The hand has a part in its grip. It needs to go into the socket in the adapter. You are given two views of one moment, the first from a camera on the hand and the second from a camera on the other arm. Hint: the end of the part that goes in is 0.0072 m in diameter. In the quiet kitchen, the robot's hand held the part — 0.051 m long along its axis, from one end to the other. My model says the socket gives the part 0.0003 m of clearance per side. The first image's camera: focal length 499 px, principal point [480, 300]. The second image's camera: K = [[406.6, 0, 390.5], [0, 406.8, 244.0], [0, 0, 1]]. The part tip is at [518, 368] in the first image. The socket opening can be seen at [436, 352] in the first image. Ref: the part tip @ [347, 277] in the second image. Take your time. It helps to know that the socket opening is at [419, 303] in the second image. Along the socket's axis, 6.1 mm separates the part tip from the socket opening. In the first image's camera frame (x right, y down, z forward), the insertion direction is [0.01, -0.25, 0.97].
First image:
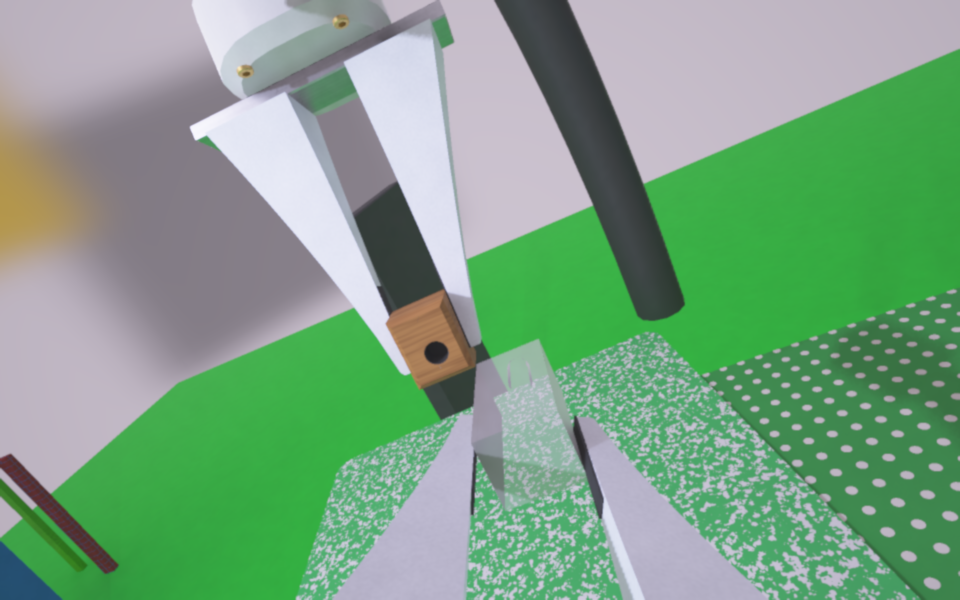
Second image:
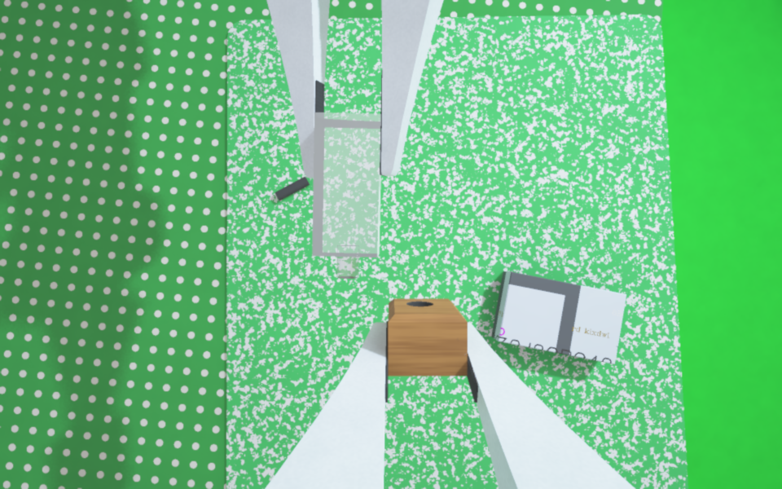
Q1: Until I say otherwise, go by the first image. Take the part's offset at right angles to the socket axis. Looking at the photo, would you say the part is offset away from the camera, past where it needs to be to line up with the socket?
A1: Yes
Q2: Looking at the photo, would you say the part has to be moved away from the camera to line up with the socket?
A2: No
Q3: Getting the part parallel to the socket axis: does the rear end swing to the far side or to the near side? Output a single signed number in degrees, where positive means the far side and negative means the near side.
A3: -1
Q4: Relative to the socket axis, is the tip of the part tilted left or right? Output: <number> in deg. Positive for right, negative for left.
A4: 1
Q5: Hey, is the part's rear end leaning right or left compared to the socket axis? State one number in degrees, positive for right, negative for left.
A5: -1
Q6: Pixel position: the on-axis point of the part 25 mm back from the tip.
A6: [523, 405]
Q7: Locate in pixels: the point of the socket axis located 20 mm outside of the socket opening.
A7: [430, 377]
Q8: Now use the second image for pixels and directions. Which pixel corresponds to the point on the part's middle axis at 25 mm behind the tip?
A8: [349, 201]
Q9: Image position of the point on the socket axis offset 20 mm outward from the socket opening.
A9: [420, 237]
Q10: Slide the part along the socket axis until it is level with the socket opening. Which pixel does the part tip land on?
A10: [347, 295]
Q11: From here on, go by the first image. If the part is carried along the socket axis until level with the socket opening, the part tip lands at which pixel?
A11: [517, 361]
